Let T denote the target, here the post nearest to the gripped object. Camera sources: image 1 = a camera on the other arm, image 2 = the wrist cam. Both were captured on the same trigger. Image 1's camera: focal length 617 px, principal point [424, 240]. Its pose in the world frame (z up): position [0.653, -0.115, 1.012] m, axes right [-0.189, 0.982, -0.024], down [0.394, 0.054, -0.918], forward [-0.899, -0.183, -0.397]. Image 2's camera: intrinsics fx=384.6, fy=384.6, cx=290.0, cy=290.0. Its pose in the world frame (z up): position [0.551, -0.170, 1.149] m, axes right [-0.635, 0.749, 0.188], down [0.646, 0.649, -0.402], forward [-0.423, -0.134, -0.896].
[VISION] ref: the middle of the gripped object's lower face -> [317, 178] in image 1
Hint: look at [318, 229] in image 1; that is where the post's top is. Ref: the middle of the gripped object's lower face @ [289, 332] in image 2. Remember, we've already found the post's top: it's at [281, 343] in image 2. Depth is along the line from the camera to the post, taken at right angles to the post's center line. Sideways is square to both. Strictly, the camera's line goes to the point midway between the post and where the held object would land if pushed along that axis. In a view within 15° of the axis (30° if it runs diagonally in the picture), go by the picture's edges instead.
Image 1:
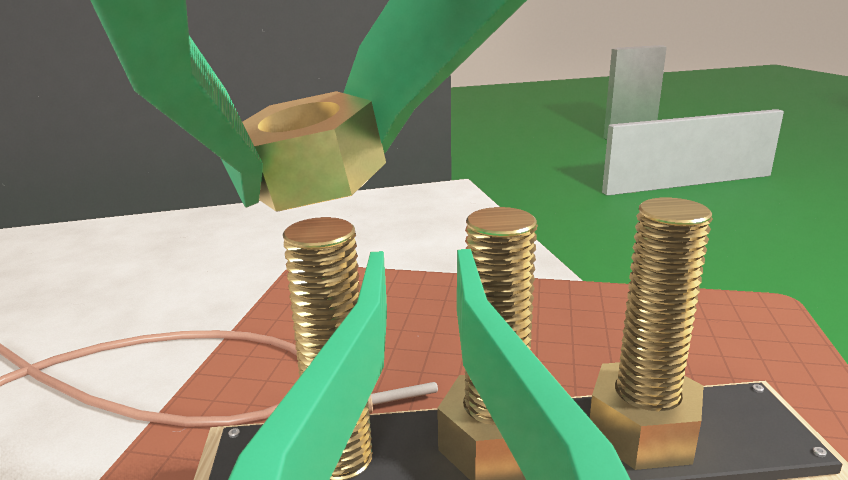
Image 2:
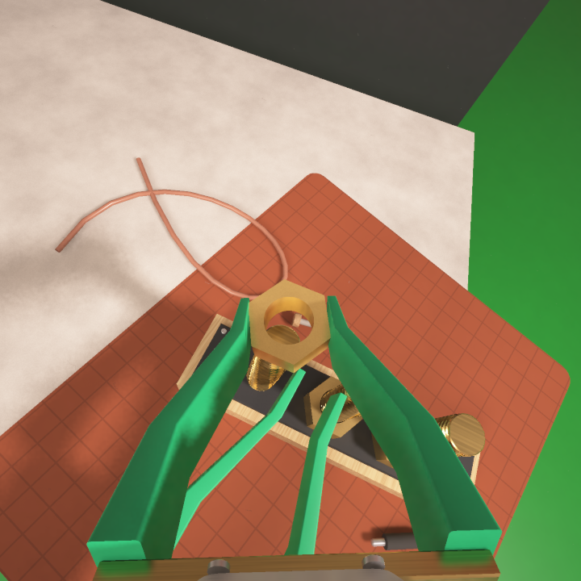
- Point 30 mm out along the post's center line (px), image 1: [309, 137]
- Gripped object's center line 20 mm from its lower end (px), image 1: [299, 117]
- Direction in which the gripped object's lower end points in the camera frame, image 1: [0.18, 0.85, 0.49]
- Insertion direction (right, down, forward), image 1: [0.02, 0.92, 0.40]
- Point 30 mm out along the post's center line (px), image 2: [290, 326]
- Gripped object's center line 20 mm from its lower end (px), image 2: [288, 320]
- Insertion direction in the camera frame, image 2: [-0.19, 0.40, 0.90]
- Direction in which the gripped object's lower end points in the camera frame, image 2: [0.00, 0.39, 0.92]
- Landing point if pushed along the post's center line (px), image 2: [283, 340]
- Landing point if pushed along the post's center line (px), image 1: [321, 226]
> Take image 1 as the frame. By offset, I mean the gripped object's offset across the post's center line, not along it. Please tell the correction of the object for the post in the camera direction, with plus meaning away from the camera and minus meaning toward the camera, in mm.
-2.0 mm
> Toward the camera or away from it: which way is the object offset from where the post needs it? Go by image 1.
Away
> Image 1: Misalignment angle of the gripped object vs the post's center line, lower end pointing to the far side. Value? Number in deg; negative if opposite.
5
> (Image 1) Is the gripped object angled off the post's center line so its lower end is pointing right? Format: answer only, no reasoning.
Yes
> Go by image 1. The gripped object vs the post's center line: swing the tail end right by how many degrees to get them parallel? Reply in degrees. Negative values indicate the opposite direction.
10
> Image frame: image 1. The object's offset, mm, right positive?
1.0 mm
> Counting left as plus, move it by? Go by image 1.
1.0 mm
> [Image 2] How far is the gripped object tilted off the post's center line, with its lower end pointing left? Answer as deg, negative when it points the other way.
-9
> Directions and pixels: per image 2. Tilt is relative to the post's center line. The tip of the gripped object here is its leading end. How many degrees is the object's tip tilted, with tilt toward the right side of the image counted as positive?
9°
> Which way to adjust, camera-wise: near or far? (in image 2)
Near.
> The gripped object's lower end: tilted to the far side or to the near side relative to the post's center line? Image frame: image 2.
Far side
